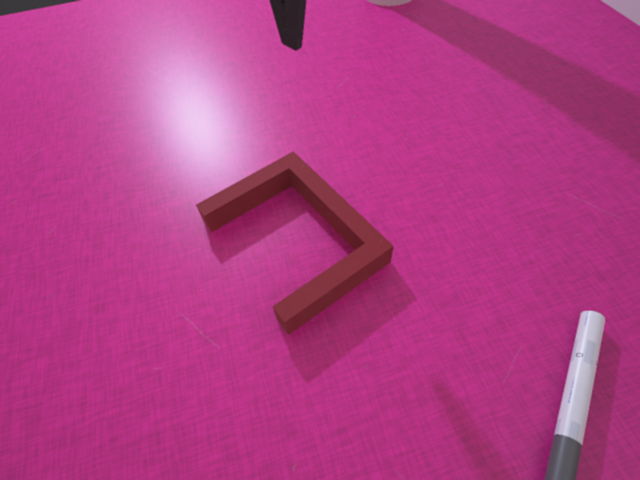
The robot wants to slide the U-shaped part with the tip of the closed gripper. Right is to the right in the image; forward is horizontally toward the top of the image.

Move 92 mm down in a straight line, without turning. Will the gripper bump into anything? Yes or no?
No
